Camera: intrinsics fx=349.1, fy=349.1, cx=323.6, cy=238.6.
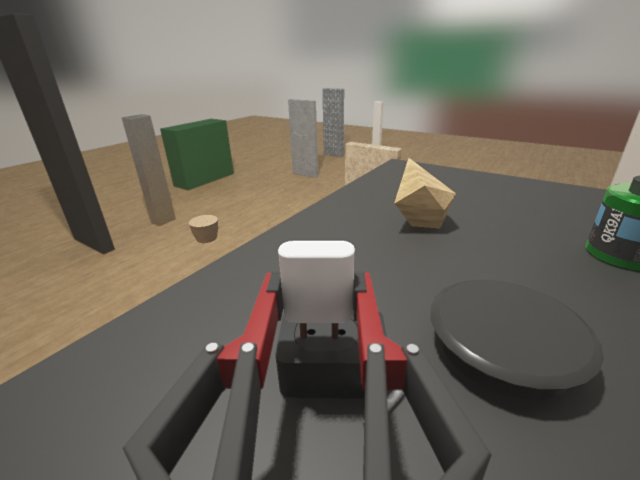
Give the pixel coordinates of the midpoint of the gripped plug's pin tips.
(319, 337)

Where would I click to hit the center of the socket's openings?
(326, 332)

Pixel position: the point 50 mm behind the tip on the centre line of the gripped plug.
(317, 268)

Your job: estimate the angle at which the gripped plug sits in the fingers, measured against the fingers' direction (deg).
90°

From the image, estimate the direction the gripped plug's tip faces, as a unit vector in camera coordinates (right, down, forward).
[0.02, 0.88, 0.48]

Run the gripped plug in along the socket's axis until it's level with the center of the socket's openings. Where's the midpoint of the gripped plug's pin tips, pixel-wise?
(319, 340)

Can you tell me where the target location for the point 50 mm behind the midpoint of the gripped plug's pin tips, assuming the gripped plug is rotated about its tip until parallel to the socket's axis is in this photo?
(317, 268)

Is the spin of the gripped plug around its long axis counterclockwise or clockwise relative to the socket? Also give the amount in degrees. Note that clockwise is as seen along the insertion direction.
0°

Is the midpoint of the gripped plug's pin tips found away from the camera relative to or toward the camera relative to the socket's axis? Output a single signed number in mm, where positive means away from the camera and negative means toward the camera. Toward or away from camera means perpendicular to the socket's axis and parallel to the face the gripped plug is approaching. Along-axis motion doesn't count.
-7

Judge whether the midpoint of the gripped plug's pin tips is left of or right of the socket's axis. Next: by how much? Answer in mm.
left, 4 mm

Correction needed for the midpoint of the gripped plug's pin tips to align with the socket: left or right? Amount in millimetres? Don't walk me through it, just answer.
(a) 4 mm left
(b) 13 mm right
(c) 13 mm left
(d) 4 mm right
d

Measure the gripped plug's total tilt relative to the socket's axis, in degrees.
0°

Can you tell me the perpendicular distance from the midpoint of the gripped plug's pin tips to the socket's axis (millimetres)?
8 mm
